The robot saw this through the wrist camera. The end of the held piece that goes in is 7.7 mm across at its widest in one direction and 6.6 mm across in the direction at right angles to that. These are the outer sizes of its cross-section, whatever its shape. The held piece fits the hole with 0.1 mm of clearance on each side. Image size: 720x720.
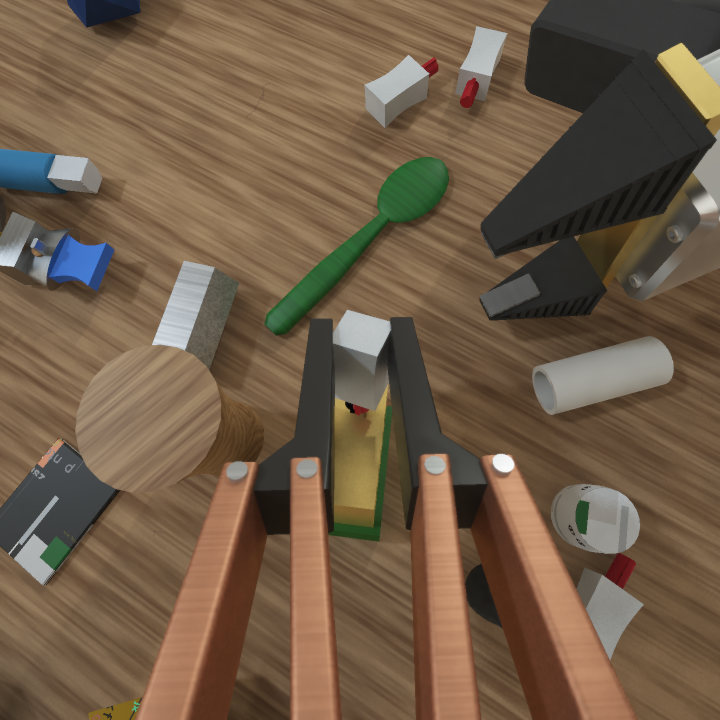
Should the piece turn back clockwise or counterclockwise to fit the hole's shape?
counterclockwise
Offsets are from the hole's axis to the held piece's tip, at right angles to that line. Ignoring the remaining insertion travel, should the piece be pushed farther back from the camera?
Yes.
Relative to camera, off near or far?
Near
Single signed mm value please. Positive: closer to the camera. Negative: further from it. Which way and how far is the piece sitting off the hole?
3
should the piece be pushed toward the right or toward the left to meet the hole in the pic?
toward the left
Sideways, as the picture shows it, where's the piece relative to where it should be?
Too far right
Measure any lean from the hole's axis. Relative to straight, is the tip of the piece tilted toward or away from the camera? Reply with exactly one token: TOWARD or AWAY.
TOWARD
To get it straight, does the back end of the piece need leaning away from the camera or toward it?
Toward the camera
